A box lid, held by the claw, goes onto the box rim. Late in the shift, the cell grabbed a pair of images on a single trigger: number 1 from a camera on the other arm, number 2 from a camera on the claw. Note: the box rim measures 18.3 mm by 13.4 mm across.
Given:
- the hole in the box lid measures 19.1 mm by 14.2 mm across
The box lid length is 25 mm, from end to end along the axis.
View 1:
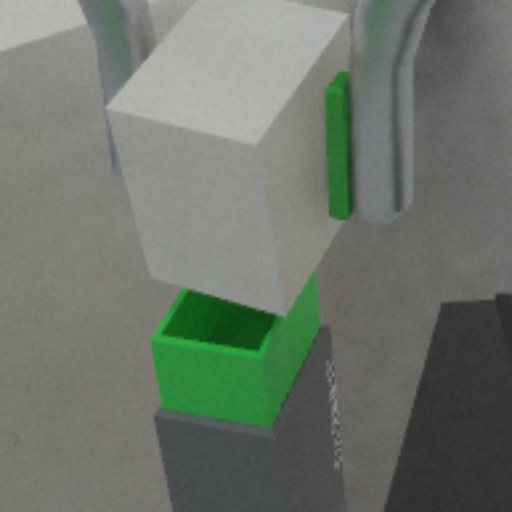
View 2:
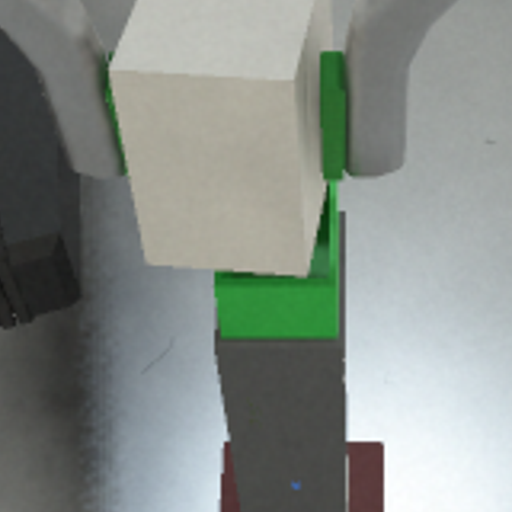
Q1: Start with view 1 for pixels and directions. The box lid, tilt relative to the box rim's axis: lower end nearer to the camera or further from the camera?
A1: further
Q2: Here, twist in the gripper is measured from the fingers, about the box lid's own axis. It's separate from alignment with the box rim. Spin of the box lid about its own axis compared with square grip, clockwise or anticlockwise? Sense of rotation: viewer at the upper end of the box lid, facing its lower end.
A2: clockwise
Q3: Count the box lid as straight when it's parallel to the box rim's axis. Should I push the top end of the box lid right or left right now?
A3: Right
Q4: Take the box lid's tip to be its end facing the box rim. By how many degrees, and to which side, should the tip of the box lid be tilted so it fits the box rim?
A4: 2° to the left
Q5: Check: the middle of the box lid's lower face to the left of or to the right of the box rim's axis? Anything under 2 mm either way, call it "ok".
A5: right
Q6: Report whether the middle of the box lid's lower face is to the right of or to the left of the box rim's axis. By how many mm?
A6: right, 4 mm
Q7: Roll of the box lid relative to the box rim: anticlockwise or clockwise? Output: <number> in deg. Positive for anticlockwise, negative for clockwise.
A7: -7
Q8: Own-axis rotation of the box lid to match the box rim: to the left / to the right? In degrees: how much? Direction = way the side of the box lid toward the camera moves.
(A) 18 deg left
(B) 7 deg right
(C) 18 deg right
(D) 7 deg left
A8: B
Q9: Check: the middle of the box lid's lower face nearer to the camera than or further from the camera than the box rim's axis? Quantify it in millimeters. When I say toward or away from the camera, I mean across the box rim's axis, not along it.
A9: further, 2 mm
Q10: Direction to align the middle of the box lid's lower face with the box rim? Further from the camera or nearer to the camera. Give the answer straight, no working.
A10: nearer
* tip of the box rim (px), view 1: (235, 298)
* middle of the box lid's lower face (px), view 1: (261, 231)
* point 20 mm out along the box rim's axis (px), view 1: (214, 154)
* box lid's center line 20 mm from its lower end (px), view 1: (237, 97)
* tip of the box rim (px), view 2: (277, 220)
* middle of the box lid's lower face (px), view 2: (246, 200)
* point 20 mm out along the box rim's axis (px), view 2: (268, 98)
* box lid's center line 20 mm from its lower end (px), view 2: (228, 47)
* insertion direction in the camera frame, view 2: [0.00, 0.57, 0.82]
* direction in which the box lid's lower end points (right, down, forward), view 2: [0.02, 0.69, 0.72]
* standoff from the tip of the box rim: 8 mm
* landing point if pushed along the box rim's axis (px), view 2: (250, 243)
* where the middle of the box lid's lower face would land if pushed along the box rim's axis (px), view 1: (268, 284)
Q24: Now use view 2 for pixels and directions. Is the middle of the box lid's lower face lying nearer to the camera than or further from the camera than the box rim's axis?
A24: nearer
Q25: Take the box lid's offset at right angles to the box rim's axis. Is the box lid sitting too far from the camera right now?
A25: No
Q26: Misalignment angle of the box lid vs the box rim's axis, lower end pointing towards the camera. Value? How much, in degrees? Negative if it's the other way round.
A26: 9
